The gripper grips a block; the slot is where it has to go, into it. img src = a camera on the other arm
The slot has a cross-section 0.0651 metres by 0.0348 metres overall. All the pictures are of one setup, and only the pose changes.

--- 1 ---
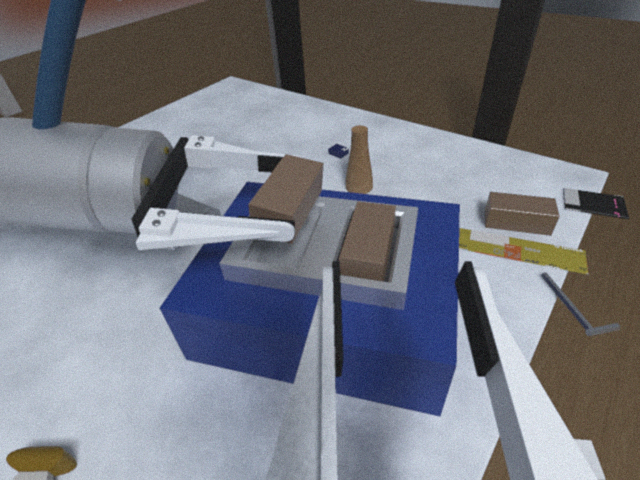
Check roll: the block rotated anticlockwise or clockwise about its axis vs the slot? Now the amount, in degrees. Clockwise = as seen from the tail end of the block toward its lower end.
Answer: 3° clockwise
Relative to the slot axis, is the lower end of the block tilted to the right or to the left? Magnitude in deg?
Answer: 6° left
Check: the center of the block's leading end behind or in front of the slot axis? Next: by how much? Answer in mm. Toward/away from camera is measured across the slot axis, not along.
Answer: 3 mm in front
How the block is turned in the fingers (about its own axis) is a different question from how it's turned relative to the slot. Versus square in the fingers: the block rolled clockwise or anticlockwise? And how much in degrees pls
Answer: 15° clockwise
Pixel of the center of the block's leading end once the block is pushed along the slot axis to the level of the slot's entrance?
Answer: [291, 231]
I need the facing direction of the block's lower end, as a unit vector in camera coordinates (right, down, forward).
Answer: [-0.05, 0.71, 0.70]

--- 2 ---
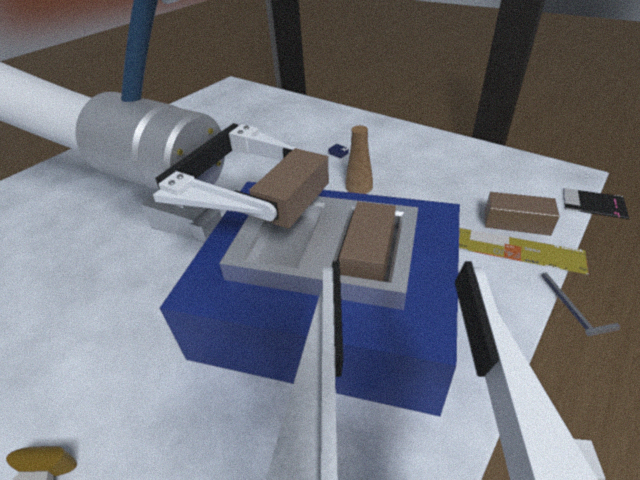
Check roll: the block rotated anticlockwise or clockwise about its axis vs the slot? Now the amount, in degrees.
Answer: 13° clockwise
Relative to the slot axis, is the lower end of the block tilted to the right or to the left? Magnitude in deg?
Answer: 1° left
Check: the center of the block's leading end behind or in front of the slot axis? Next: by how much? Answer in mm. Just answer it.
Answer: 18 mm behind
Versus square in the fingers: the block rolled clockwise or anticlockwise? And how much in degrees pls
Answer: 0°
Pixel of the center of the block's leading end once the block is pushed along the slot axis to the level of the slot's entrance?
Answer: [295, 213]
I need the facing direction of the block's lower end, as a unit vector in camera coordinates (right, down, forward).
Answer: [0.04, 0.74, 0.68]

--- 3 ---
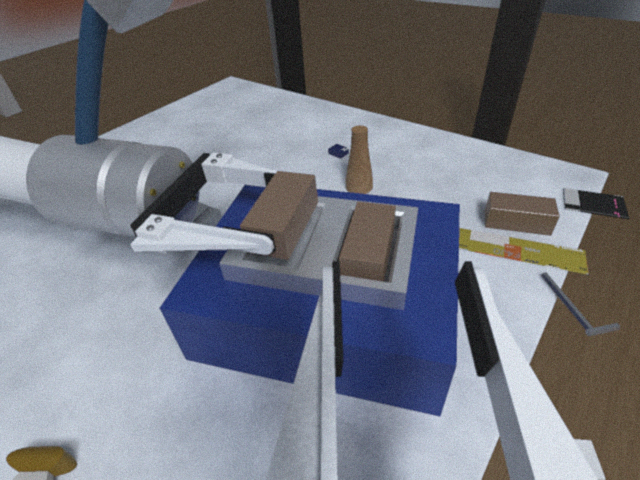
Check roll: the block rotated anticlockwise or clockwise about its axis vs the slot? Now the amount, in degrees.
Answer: 3° clockwise
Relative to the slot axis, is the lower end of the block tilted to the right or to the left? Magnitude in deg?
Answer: 2° right
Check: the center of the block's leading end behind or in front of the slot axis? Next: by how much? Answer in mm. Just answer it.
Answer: 9 mm in front
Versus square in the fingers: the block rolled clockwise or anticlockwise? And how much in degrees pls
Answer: 0°
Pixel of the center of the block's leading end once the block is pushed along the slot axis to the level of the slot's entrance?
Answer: [287, 238]
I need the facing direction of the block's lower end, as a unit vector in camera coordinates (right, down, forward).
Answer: [0.09, 0.73, 0.68]

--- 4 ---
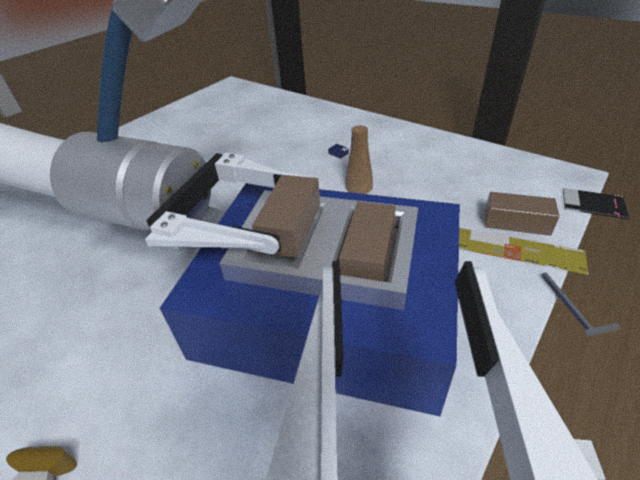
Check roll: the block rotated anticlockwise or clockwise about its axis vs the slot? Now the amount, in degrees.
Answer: 0°
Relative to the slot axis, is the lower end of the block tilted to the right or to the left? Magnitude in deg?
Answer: 0°
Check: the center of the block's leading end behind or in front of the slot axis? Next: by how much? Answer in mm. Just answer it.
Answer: 1 mm behind
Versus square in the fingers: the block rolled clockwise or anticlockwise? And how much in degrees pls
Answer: 6° anticlockwise
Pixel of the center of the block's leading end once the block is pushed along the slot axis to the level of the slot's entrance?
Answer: [291, 227]
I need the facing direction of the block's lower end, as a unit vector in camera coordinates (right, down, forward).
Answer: [0.06, 0.74, 0.67]

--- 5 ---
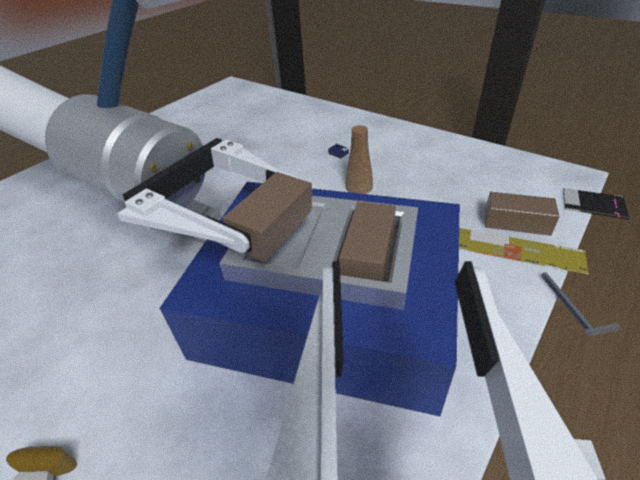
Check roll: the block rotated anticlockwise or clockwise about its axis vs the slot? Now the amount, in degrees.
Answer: 14° clockwise
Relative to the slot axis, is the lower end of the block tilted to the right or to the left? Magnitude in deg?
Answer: 5° left
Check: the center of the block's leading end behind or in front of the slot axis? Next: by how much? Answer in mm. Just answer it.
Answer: 10 mm in front
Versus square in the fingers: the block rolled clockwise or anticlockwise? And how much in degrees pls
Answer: 2° anticlockwise
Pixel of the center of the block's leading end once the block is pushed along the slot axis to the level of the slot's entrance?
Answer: [274, 241]
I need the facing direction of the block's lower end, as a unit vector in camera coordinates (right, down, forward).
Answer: [-0.02, 0.74, 0.67]

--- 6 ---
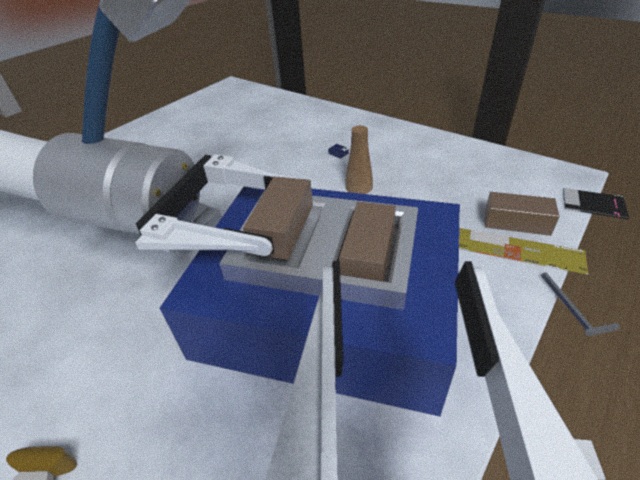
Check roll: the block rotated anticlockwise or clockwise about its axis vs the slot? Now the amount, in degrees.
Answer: 0°
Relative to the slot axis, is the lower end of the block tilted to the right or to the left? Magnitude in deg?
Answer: 0°
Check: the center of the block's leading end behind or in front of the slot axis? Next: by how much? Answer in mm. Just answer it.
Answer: 1 mm behind
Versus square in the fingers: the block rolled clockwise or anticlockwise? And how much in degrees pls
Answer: 3° anticlockwise
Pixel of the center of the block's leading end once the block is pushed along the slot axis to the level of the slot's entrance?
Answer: [283, 229]
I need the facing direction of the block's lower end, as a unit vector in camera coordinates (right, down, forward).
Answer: [0.06, 0.74, 0.67]

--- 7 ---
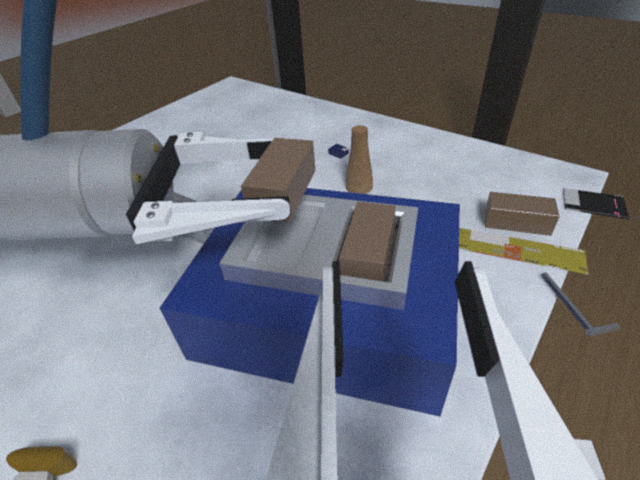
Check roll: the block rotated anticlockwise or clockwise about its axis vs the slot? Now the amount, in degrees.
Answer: 0°
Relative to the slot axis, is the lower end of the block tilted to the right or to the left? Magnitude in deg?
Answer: 0°
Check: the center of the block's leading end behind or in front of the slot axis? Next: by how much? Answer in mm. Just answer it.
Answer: 3 mm behind
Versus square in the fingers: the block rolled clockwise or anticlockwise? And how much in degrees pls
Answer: 15° clockwise
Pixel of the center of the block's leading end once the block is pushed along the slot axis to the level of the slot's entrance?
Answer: [288, 226]
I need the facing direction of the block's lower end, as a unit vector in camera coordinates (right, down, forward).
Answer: [0.06, 0.74, 0.67]

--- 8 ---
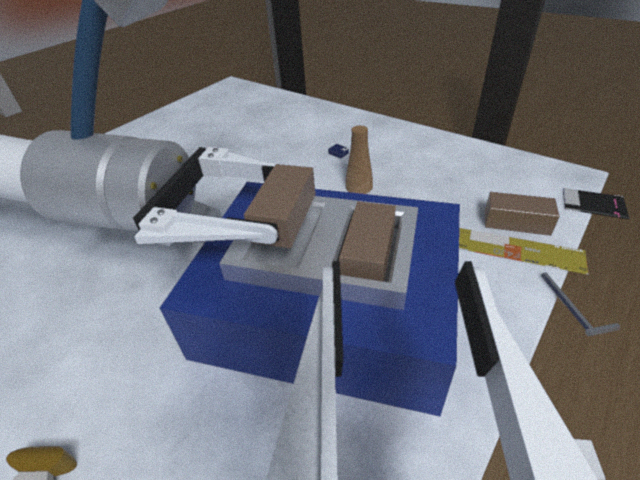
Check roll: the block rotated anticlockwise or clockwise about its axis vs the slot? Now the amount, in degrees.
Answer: 0°
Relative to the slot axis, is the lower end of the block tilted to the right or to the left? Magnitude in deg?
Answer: 0°
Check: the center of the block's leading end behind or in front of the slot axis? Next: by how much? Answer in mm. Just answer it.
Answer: 0 mm
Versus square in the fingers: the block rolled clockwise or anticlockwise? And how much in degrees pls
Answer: 0°
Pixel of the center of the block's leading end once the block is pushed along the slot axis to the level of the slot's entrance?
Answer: [286, 229]
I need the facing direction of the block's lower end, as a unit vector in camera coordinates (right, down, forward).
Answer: [0.06, 0.74, 0.67]
